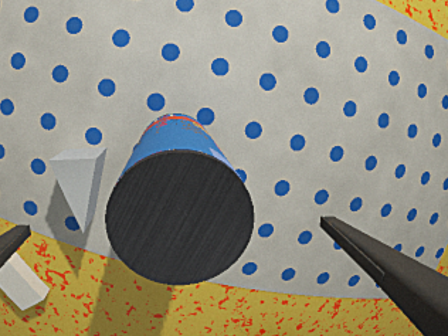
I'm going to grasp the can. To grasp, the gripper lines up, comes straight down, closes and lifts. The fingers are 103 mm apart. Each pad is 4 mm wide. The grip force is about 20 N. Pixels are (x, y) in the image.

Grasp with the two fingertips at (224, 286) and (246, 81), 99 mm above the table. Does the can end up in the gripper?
No
